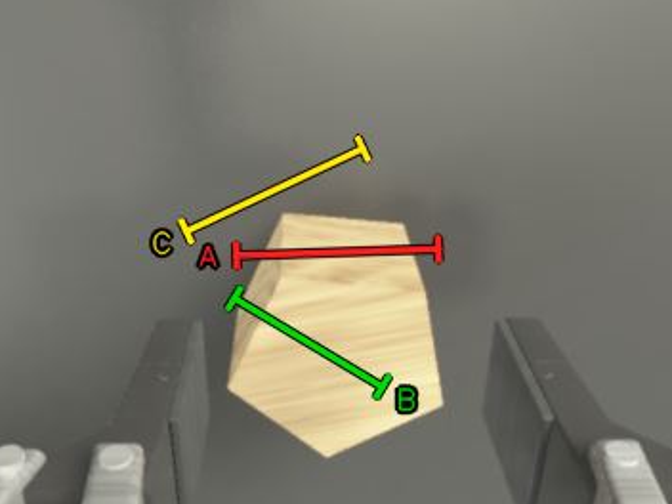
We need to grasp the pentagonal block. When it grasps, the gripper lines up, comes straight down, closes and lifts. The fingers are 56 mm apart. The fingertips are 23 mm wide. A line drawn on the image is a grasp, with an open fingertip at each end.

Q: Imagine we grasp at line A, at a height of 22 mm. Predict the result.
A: It's held firmly, and lifts cleanly.
